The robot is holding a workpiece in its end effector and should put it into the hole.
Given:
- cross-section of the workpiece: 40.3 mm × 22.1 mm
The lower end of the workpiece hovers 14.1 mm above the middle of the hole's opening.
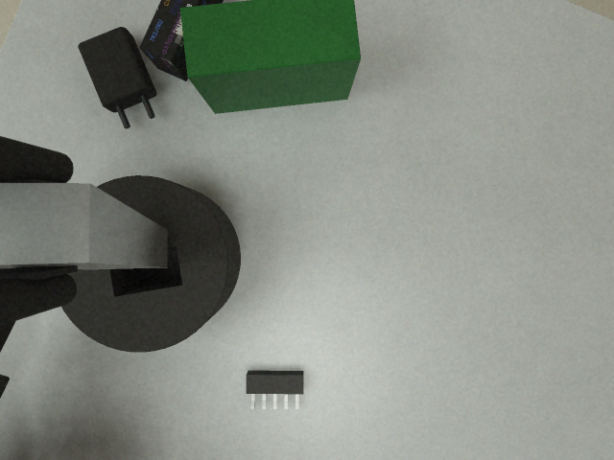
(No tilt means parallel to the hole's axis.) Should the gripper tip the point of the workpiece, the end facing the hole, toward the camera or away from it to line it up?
Toward the camera
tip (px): (131, 249)
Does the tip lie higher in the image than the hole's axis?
yes
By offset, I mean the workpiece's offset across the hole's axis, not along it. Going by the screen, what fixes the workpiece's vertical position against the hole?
Bring it lower
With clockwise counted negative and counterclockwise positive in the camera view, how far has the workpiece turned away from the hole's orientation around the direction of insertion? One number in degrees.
-8.4°
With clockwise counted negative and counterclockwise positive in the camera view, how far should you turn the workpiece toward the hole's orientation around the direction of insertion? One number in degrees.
+8.4°
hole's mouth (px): (145, 271)
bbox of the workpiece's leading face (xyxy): [93, 229, 167, 269]
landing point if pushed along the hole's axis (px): (140, 248)
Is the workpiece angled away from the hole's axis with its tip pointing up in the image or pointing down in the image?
down
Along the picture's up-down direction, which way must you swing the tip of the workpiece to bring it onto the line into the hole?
Upward
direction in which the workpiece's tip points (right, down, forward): [-0.17, 0.10, 0.98]
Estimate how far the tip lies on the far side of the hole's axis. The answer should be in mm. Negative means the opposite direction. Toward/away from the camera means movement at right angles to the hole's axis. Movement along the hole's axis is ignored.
0.6
